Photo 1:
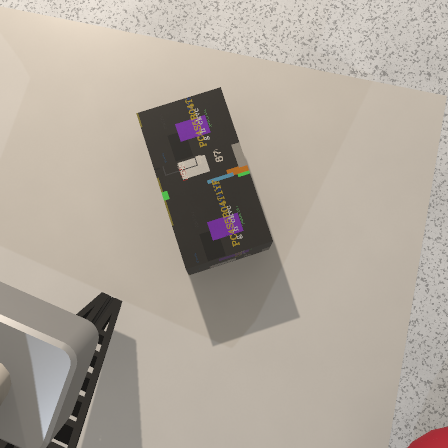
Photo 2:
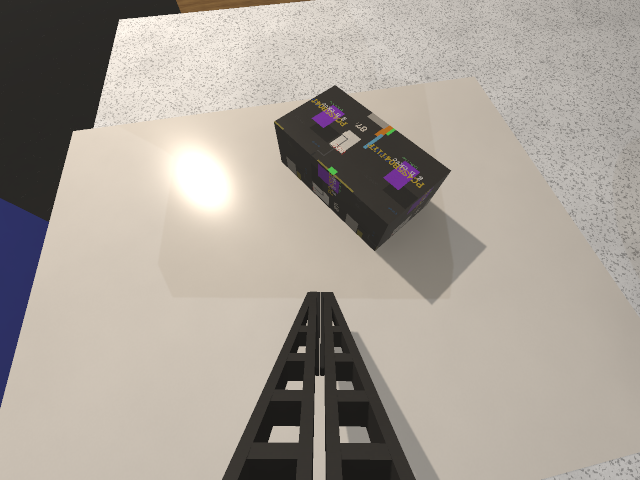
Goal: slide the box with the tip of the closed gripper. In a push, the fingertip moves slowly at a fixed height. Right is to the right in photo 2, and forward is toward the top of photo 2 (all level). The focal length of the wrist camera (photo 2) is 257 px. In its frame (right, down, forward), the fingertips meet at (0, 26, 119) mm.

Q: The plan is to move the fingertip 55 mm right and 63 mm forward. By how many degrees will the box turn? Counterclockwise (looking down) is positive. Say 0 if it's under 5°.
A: 41

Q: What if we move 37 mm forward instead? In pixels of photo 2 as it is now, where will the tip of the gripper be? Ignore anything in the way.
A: (320, 224)

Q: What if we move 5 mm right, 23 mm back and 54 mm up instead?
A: (343, 346)

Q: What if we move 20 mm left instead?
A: (277, 295)

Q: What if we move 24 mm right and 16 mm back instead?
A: (375, 331)
